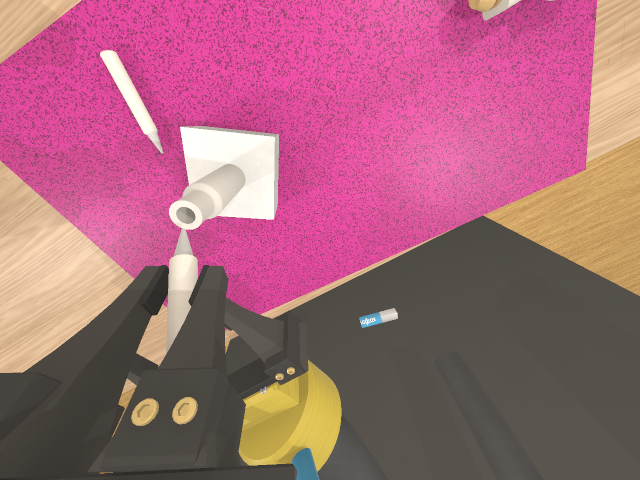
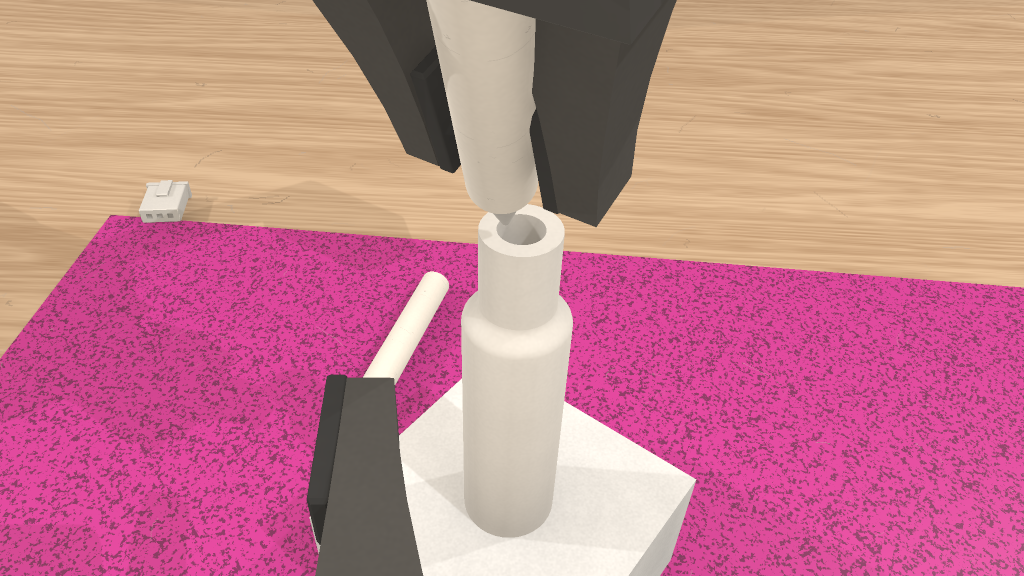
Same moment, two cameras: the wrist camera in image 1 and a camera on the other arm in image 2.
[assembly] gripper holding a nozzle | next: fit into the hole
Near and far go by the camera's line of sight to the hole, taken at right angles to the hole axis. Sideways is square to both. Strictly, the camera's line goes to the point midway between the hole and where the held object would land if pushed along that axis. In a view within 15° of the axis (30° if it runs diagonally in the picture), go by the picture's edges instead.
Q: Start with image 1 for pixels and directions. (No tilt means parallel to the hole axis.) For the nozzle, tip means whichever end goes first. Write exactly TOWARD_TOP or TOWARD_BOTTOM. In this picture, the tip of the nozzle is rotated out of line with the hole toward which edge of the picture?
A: TOWARD_TOP
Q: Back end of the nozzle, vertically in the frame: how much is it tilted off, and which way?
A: 32°, down
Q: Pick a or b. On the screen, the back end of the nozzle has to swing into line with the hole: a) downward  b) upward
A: b
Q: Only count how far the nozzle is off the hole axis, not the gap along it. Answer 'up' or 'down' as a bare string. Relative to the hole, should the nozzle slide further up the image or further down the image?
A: up
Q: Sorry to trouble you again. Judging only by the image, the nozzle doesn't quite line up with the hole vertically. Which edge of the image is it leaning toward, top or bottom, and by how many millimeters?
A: Bottom, 4.0 mm
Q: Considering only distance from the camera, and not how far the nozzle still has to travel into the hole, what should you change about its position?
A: Move it closer to the camera
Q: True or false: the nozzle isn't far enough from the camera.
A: False
